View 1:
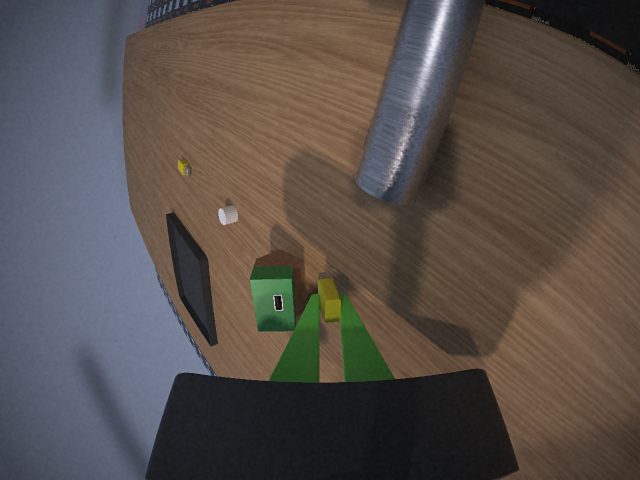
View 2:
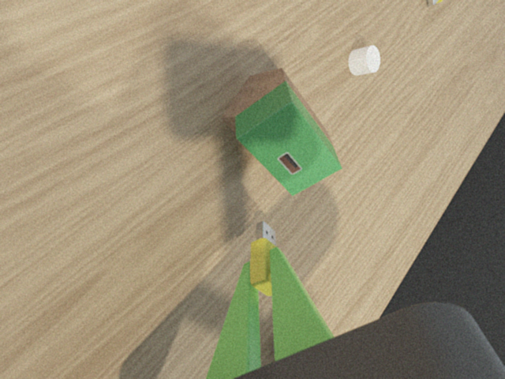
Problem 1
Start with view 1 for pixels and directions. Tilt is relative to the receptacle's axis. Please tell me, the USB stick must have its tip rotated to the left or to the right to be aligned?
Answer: To the right.
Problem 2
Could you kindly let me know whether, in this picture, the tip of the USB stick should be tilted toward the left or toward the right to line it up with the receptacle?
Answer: The tip should be tilted toward the right.
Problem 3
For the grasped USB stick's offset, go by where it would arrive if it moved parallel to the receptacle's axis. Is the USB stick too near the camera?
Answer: Yes
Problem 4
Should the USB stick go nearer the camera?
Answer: No
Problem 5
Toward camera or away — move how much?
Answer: 23.9 mm away from the camera.
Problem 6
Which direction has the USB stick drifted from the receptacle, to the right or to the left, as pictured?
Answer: It has drifted to the right.
